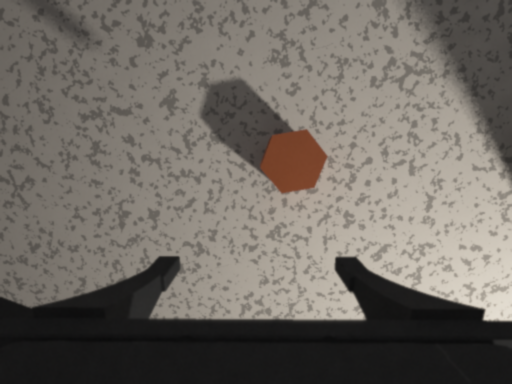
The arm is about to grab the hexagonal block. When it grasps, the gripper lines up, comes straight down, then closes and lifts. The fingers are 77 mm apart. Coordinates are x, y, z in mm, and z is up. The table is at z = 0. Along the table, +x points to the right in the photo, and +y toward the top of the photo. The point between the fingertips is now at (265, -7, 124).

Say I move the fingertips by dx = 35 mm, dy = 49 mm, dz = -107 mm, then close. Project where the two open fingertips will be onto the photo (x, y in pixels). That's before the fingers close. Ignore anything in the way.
(253, 158) and (334, 158)

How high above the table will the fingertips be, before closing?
17 mm

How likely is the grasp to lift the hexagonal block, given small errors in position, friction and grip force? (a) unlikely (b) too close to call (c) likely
c

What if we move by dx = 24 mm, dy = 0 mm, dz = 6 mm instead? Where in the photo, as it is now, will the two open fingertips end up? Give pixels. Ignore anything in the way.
(226, 268) and (389, 269)

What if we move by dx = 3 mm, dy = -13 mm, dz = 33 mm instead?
(158, 342) and (372, 343)

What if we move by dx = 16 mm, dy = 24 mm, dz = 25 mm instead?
(196, 236) and (408, 236)

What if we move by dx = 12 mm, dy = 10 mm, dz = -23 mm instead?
(213, 227) and (342, 228)

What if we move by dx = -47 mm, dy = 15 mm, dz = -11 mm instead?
(99, 225) and (241, 225)

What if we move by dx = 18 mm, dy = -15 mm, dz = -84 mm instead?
(234, 230) and (320, 231)

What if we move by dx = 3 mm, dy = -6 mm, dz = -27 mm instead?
(200, 249) and (322, 249)

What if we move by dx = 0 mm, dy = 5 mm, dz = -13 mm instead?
(188, 242) and (326, 243)
